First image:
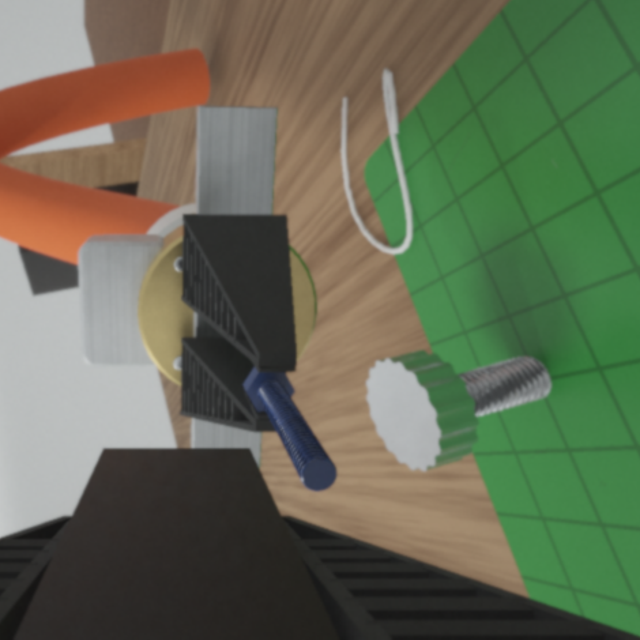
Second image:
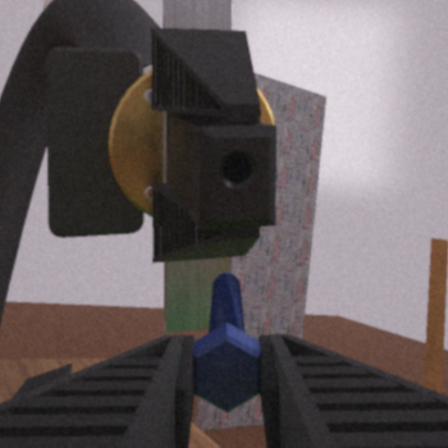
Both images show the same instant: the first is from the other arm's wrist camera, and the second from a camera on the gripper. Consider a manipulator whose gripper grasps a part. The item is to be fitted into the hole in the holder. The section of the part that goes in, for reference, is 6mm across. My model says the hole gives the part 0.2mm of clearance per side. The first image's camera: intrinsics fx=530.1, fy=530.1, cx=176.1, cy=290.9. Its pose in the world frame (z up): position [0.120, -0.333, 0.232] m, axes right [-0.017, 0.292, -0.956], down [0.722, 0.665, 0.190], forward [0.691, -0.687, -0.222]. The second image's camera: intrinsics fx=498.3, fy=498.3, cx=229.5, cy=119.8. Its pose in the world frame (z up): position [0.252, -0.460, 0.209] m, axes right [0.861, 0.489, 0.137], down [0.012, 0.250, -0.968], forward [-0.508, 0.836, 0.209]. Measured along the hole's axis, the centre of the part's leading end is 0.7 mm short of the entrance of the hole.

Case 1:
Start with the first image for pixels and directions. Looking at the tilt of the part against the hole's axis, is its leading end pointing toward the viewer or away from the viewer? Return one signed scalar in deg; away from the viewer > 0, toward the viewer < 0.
+13
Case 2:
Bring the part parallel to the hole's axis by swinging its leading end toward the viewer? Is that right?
Yes
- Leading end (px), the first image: [319, 475]
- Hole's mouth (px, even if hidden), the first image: [163, 494]
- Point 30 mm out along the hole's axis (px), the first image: [167, 440]
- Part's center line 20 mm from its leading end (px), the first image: [286, 418]
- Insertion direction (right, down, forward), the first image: [0.00, 0.00, -1.00]
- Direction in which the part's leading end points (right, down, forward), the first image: [0.06, 0.22, -0.97]
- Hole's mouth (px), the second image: [238, 169]
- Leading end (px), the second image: [226, 285]
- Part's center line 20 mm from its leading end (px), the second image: [226, 324]
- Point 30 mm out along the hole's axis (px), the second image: [286, 199]
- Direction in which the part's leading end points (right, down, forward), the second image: [-0.01, 0.01, 1.00]
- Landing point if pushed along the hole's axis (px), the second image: [225, 284]
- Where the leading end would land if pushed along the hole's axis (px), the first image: [320, 477]
